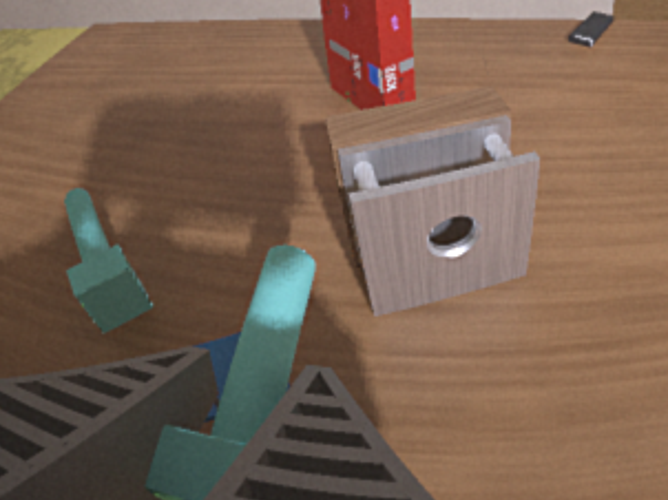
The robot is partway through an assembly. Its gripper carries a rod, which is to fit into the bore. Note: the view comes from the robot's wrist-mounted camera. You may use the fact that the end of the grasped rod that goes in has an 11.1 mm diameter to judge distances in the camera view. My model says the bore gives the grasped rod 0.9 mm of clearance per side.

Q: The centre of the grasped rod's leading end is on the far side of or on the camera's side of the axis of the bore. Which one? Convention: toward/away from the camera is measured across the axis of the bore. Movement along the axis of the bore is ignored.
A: camera's side
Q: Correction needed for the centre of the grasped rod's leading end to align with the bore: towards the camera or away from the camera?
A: away
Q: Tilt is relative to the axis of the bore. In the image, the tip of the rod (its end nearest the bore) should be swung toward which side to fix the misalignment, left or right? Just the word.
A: left
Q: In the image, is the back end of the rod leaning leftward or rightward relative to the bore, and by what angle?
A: Leftward, 20°
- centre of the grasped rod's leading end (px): (292, 258)
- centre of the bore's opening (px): (454, 237)
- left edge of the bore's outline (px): (430, 244)
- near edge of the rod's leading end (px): (286, 244)
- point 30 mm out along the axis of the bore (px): (499, 327)
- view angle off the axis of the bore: 50°
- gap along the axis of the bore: 7 mm
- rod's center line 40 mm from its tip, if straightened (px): (321, 421)
